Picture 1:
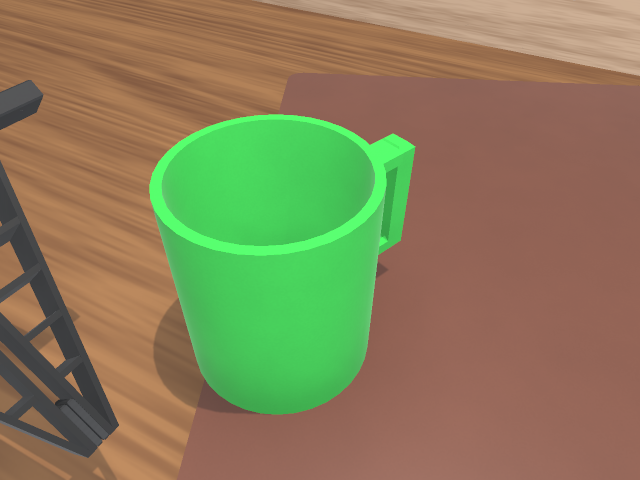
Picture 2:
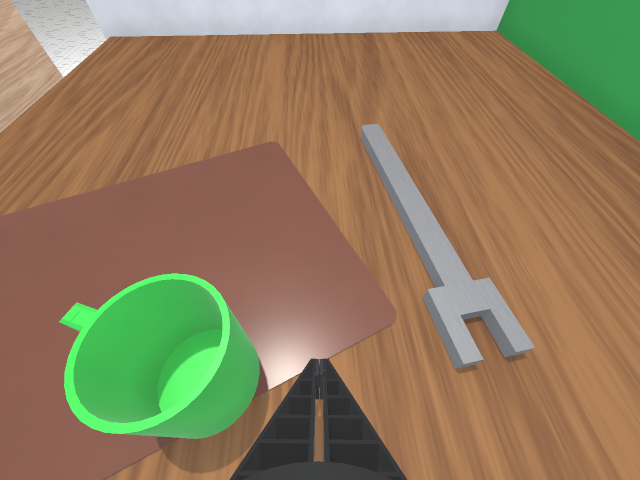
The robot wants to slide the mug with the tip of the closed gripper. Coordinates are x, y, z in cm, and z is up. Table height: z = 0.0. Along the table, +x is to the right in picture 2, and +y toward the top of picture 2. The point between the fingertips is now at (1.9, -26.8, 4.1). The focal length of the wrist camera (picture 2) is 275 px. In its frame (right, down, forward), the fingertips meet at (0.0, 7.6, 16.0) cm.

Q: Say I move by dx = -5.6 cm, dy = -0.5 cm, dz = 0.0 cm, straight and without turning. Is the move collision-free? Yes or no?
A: No

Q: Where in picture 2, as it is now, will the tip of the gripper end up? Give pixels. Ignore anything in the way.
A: (220, 380)

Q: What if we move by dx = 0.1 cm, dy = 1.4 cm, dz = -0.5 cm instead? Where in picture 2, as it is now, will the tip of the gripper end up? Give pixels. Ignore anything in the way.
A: (320, 347)

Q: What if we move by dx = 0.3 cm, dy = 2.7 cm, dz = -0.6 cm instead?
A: (324, 327)

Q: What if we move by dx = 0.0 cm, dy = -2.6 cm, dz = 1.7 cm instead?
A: (319, 422)

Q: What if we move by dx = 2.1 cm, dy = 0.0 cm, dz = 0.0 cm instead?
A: (356, 370)
